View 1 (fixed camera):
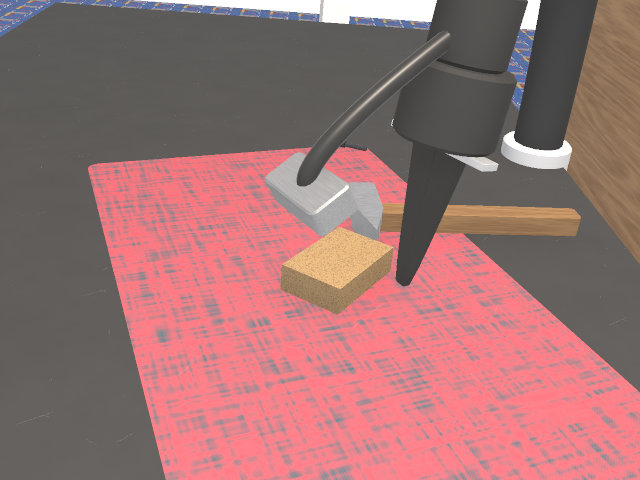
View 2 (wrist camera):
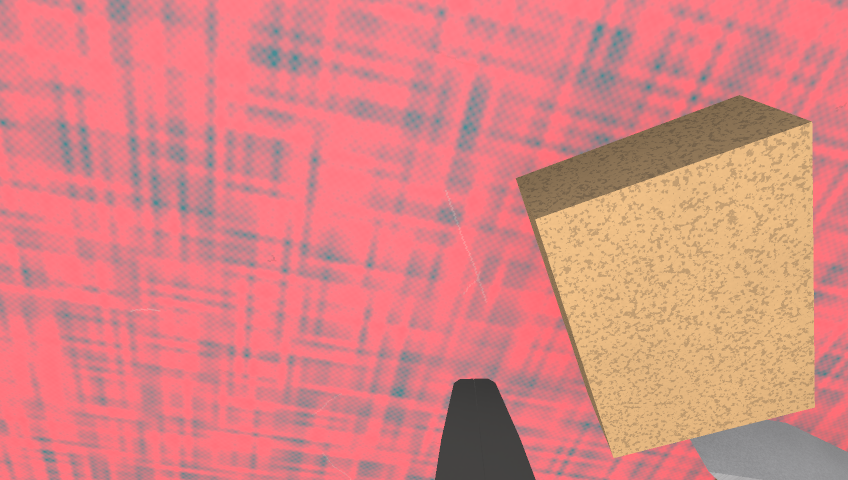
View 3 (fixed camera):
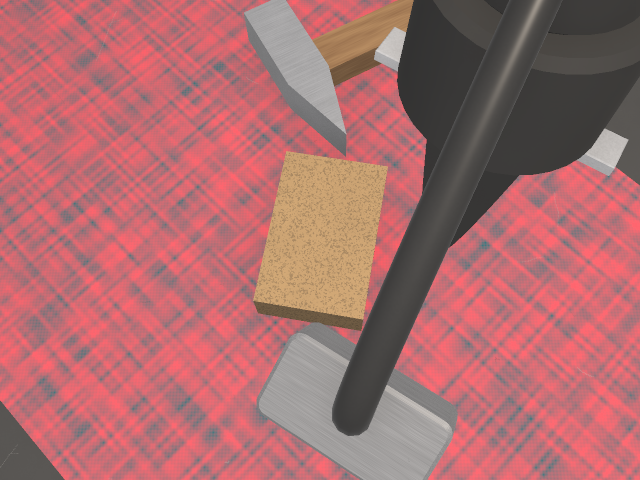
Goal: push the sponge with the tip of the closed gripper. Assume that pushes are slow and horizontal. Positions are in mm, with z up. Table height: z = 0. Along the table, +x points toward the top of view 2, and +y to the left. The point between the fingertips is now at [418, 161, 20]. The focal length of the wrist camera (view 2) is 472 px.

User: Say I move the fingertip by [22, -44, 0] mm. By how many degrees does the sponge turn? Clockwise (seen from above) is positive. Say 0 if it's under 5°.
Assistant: 0
